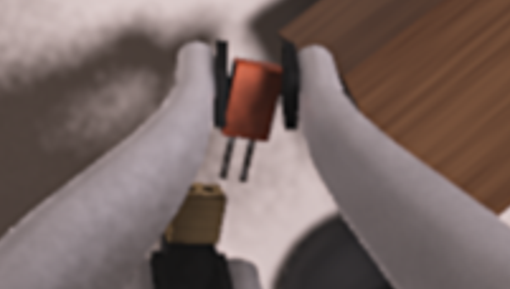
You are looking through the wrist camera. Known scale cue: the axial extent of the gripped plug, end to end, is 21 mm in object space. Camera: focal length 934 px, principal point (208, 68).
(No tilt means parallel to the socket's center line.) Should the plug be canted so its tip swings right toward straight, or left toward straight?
Right
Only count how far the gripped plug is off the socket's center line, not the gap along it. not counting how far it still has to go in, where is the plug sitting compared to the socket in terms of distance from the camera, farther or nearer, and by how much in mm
nearer, 2.1 mm
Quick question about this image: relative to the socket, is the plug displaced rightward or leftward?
It's displaced rightward.
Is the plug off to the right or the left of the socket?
It's off to the right.
